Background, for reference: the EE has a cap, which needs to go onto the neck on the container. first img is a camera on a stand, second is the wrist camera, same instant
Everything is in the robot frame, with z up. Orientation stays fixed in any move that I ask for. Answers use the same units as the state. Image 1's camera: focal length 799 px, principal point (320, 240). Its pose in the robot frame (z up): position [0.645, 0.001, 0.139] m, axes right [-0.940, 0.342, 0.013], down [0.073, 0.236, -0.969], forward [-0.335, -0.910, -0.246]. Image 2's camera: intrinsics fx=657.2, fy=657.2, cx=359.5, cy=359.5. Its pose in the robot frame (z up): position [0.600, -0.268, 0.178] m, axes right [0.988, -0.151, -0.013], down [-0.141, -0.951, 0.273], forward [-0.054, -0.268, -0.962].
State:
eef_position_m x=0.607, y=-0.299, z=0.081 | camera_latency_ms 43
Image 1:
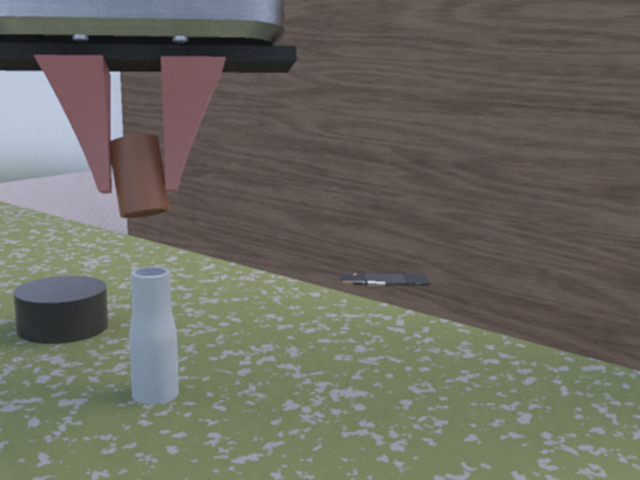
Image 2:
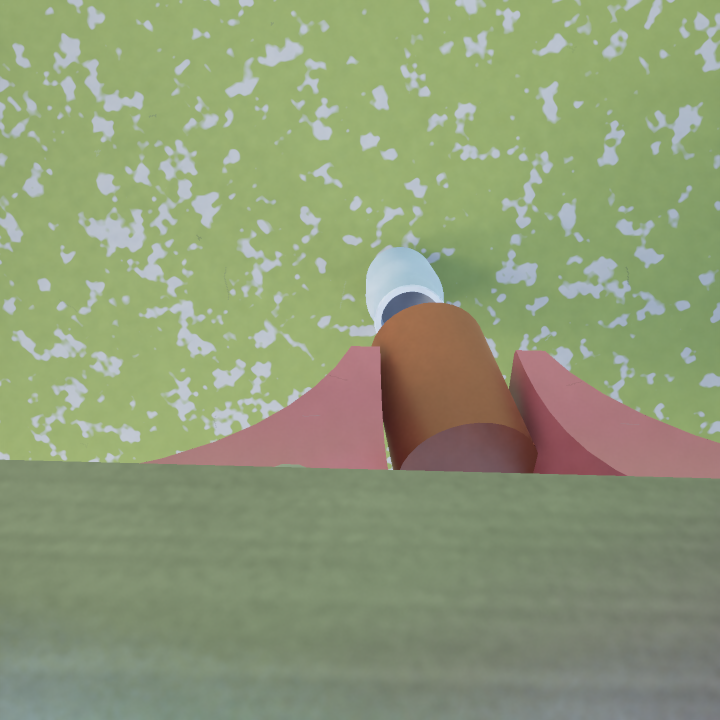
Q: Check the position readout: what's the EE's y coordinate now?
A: -0.299

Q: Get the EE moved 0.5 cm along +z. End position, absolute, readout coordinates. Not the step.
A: x=0.607, y=-0.299, z=0.086
